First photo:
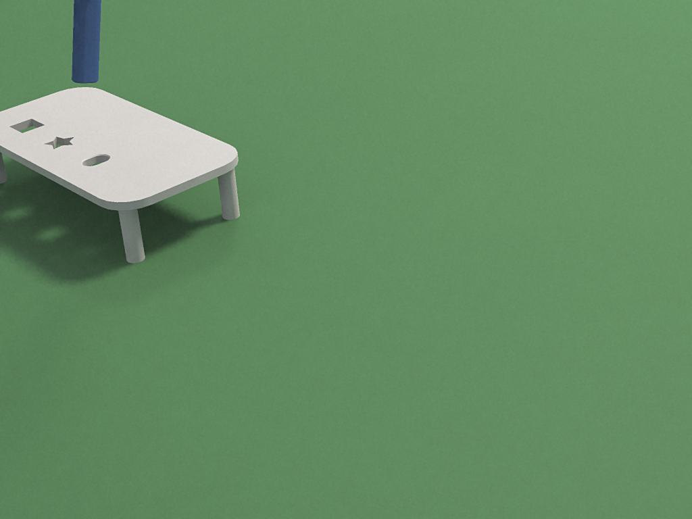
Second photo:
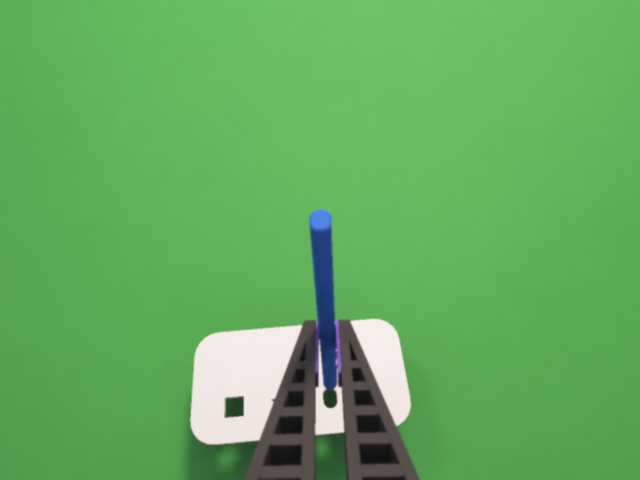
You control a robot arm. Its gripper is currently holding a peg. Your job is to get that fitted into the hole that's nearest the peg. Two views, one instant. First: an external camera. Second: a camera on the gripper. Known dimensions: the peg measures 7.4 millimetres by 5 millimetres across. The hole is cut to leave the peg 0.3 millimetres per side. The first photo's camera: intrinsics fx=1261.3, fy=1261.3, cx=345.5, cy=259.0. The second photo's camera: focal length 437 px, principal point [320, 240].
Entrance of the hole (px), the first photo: [95, 160]
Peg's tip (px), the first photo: [85, 81]
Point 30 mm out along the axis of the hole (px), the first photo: [77, 59]
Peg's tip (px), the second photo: [330, 380]
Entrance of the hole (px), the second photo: [330, 397]
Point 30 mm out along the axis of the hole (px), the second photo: [330, 378]
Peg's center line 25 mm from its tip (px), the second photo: [327, 341]
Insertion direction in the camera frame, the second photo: [0.02, 0.53, 0.85]
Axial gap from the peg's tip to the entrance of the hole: 2.3 cm
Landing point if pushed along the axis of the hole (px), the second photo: [329, 395]
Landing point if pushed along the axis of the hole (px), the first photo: [98, 158]
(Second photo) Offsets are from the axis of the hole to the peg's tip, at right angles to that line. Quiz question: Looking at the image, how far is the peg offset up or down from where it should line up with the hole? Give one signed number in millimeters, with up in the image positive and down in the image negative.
+1 mm
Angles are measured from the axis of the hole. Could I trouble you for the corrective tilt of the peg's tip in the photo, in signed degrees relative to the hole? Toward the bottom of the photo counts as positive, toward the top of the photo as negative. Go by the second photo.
-13°
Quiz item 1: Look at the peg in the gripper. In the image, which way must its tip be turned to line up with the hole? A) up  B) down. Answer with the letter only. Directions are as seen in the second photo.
A
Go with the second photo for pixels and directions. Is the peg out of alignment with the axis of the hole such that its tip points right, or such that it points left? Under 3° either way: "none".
none
